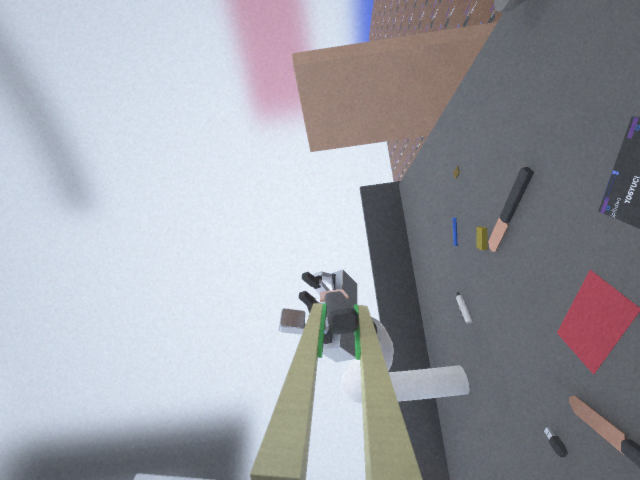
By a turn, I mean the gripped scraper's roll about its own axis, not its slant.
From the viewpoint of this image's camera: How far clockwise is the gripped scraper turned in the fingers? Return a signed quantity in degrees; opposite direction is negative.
-9.1
